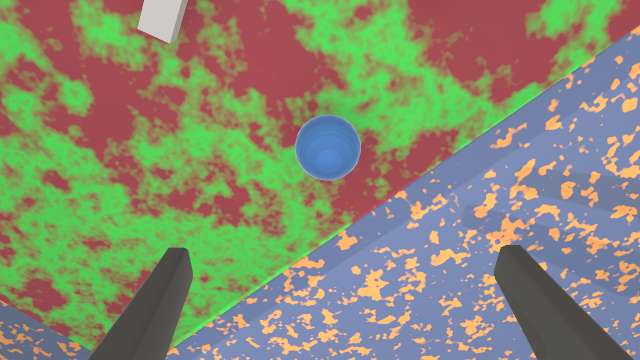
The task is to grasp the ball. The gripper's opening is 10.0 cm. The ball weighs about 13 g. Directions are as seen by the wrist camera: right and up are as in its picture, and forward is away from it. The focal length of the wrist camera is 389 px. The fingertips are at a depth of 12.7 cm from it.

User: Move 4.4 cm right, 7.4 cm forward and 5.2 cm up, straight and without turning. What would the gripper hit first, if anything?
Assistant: The ball

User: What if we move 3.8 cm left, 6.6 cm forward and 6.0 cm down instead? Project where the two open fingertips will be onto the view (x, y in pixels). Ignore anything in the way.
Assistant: [157, 354] and [359, 352]

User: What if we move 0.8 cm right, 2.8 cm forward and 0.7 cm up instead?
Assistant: [235, 228] and [486, 227]
